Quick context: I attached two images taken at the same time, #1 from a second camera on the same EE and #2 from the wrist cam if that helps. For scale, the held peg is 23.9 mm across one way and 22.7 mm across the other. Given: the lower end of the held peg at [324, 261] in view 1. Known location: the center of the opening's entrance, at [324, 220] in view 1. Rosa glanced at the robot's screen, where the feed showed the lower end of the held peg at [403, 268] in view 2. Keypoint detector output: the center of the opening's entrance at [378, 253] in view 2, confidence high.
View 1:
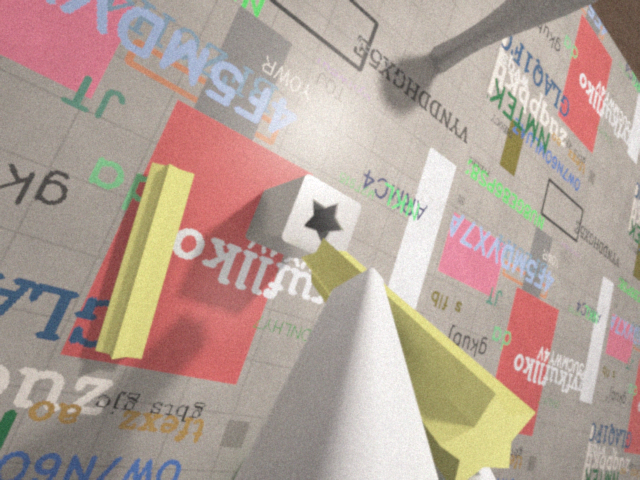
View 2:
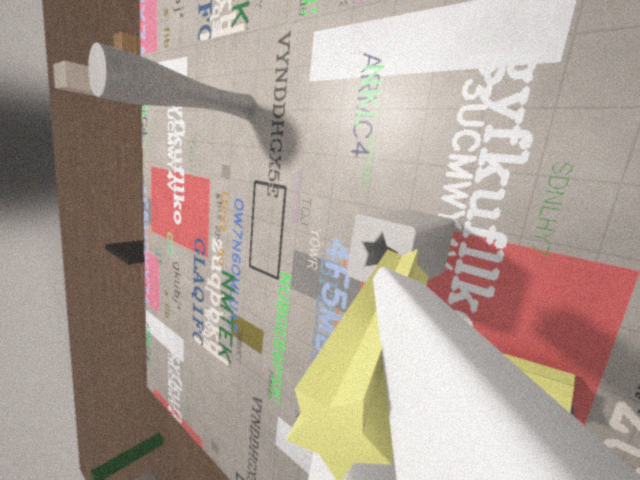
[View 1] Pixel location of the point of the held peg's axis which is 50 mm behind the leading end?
[366, 307]
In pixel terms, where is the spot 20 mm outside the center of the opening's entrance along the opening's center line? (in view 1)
[343, 219]
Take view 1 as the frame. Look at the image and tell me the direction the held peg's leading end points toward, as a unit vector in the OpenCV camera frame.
[-0.30, -0.28, 0.91]
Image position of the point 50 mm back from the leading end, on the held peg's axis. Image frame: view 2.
[385, 312]
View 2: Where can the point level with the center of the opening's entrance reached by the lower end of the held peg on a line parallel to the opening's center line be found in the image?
[414, 263]
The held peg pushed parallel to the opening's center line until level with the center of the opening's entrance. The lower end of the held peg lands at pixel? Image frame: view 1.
[311, 259]
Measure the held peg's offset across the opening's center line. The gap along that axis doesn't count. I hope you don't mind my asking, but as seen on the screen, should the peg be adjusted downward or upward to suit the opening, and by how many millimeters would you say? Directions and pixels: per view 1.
Upward, 21 mm
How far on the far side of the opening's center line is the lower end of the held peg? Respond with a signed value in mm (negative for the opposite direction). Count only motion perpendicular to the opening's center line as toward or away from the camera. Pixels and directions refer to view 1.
-7
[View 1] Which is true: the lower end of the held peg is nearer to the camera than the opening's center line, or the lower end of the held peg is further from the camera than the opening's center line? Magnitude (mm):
Nearer, 7 mm
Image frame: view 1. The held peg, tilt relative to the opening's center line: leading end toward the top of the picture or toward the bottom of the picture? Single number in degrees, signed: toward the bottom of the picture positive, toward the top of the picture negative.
-16
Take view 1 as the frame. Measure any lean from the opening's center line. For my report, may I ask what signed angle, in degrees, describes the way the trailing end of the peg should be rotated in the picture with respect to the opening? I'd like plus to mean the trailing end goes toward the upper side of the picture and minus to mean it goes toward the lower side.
+16°
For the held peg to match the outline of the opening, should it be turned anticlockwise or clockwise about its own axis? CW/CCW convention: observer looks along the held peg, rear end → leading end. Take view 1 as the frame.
Anticlockwise
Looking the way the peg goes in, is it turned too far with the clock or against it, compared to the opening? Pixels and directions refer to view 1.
With it
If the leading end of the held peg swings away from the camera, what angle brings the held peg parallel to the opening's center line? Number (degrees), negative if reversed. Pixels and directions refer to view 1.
-10
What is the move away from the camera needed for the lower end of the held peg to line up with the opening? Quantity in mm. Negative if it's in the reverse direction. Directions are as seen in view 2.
19
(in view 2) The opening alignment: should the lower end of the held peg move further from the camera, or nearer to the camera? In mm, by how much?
Further, 19 mm
